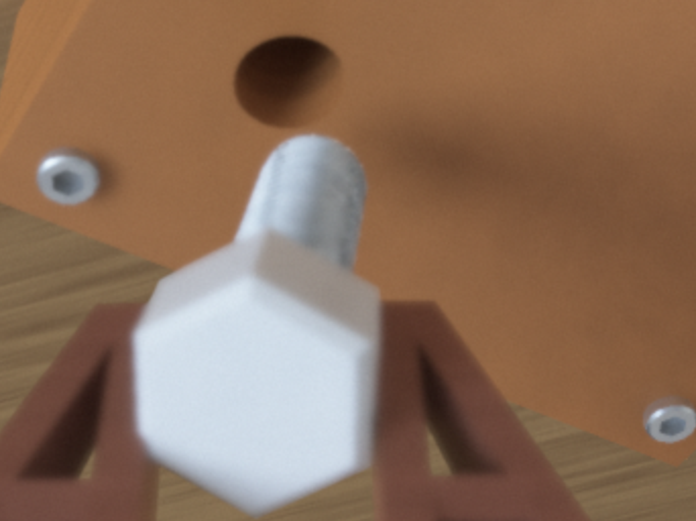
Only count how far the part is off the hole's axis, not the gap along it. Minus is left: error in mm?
1.2 mm
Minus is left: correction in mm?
-1.2 mm
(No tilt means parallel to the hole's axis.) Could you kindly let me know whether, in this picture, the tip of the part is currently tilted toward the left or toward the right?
The tip is tilted toward the right.
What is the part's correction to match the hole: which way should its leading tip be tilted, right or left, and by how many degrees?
Left, 8 degrees
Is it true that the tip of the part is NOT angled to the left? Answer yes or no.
yes
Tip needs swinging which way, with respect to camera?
Toward the camera.
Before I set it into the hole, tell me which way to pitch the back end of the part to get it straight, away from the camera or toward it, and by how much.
Away from the camera by 18°
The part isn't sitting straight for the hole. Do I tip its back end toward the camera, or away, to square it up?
Away
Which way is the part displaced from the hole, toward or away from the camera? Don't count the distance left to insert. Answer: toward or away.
away
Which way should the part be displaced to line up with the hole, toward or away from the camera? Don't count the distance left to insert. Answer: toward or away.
toward
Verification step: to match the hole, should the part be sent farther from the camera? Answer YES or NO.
NO
